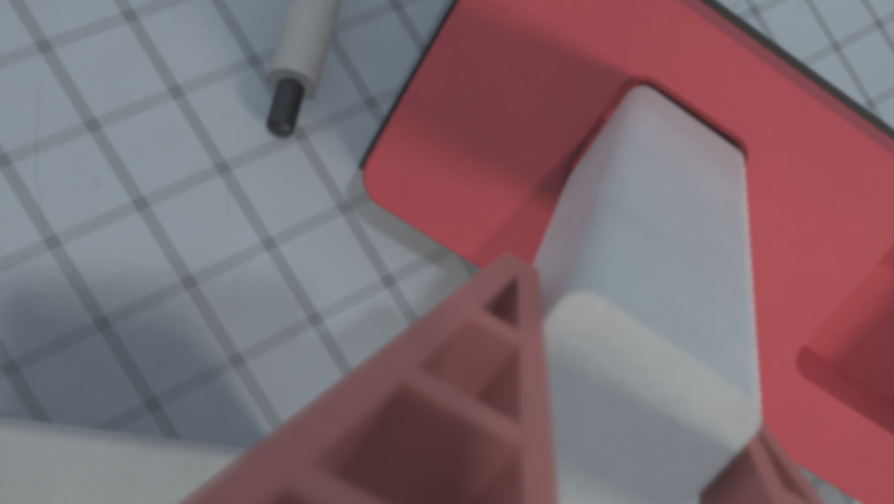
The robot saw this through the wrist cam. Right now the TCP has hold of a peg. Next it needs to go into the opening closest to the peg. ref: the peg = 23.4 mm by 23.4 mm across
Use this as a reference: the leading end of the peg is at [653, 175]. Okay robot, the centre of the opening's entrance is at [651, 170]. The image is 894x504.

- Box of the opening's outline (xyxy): [556, 72, 750, 260]
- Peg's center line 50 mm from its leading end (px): [632, 292]
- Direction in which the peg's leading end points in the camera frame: [0.16, -0.48, 0.86]
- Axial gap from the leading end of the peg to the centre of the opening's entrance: 2.6 mm
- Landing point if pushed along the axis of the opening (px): [652, 171]
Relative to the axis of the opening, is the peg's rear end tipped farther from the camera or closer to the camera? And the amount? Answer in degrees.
Closer, 1 deg
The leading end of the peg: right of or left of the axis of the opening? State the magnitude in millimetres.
Right, 0.2 mm
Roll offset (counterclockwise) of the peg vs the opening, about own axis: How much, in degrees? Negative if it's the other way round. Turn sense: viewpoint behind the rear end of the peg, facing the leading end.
0
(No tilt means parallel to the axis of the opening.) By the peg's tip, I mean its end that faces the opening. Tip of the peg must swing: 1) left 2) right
1
